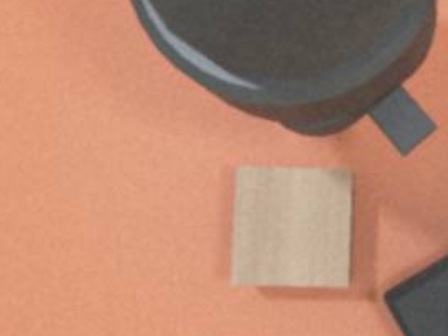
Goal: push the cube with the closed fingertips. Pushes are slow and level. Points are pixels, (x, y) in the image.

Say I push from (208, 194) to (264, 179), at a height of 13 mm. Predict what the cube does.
It slides, and turns clockwise by about 25° (seen from above).
